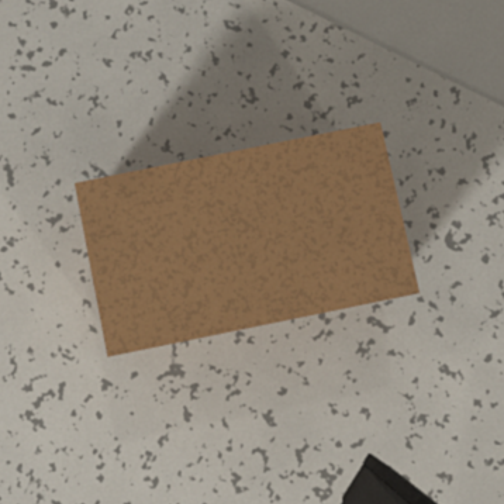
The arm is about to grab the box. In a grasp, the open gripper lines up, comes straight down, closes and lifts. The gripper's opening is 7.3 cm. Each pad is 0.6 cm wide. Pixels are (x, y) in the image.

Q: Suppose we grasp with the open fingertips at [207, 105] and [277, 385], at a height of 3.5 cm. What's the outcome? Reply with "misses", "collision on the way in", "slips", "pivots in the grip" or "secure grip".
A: secure grip
